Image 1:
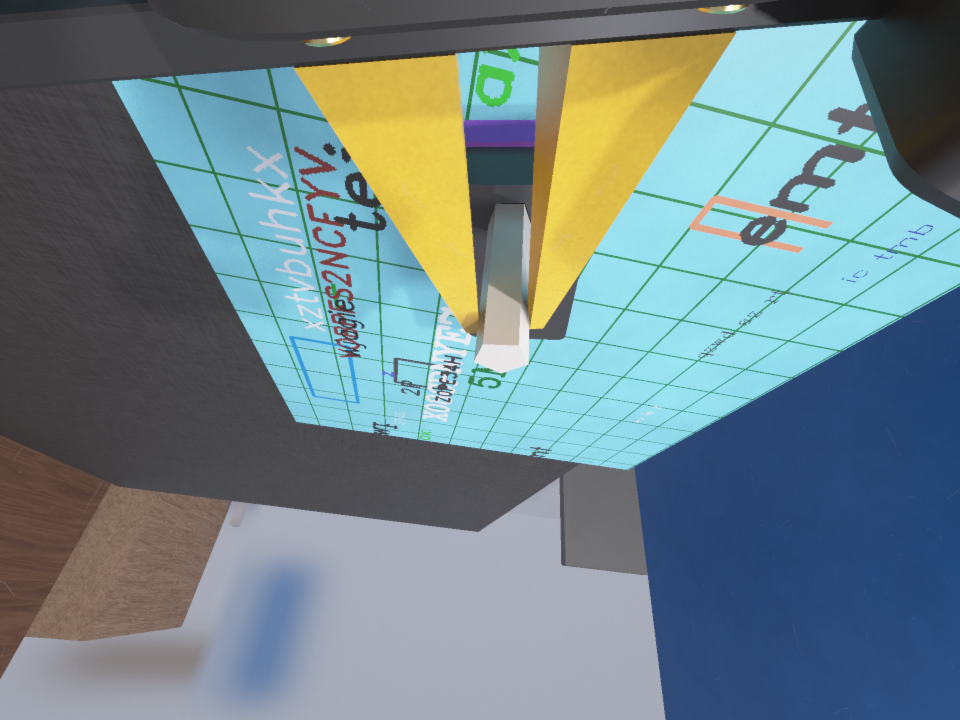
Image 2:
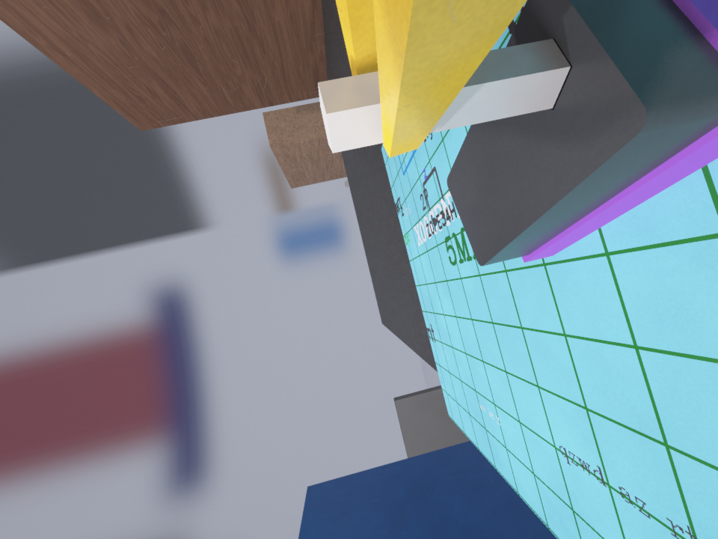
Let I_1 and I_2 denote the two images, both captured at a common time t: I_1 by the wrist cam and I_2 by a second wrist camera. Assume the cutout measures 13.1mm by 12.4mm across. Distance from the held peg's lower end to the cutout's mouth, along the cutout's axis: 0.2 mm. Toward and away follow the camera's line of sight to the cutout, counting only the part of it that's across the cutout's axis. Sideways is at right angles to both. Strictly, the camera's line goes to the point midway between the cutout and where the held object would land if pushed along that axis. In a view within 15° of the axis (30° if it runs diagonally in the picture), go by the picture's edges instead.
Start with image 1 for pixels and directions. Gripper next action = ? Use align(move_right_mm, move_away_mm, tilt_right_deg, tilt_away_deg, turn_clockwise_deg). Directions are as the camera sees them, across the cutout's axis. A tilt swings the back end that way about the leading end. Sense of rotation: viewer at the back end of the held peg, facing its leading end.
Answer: align(0.1, 0.1, 0, 0, 0)
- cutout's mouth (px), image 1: [510, 219]
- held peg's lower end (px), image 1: [509, 219]
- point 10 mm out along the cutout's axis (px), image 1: [508, 243]
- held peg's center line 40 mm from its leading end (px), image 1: [502, 331]
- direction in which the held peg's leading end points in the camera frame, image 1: [0.08, -0.84, 0.53]
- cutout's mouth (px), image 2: [546, 78]
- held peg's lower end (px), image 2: [545, 77]
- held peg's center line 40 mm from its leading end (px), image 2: [361, 113]
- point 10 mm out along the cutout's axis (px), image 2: [501, 87]
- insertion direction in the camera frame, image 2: [0.97, -0.23, 0.07]
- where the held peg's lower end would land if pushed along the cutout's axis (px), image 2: [546, 77]
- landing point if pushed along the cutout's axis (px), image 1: [509, 219]
